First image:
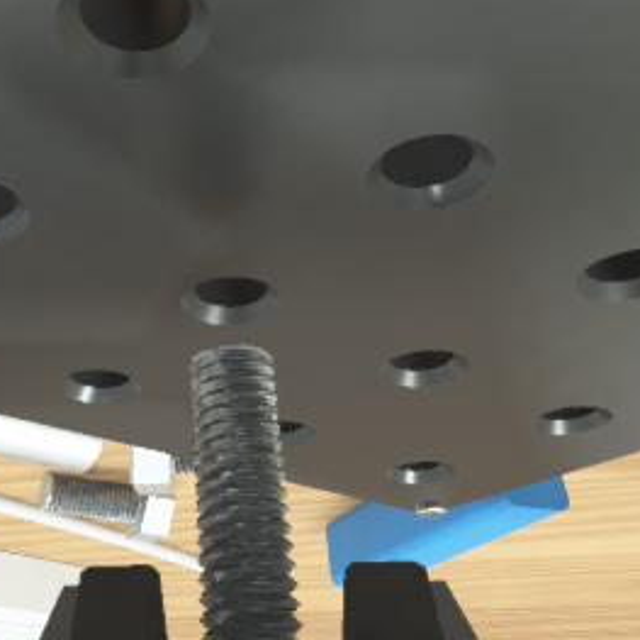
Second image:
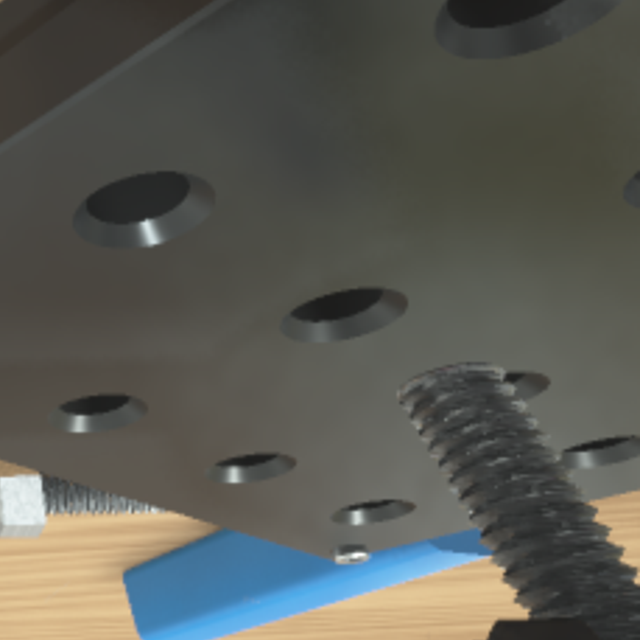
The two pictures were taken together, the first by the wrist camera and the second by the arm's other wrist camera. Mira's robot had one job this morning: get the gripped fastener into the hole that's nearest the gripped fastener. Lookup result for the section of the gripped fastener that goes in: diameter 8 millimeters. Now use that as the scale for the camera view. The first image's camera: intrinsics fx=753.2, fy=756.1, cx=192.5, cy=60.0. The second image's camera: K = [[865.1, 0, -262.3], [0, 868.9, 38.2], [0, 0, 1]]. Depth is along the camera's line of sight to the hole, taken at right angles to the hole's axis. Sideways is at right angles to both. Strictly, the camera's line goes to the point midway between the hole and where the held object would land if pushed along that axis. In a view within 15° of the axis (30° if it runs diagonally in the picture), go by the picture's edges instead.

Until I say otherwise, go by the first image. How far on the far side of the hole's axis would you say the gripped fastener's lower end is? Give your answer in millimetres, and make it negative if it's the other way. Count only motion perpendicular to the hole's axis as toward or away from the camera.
-8.8
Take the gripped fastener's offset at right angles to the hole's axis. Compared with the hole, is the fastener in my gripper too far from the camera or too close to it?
It's too close to the camera.
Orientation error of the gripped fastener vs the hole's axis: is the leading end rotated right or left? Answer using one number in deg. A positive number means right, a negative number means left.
-2
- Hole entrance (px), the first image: (231, 302)
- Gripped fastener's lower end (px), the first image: (231, 359)
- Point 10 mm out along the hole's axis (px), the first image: (234, 392)
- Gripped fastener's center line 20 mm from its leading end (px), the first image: (250, 617)
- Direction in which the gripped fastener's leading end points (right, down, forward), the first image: [-0.04, -0.71, 0.71]
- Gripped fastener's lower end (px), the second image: (447, 381)
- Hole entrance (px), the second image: (342, 316)
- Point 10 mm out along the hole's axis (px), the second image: (397, 420)
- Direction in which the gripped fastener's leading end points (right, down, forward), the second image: [-0.04, -0.71, 0.71]
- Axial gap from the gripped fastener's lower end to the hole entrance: 10.2 mm
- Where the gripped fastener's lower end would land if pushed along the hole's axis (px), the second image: (382, 270)
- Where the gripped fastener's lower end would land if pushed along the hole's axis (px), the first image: (227, 262)
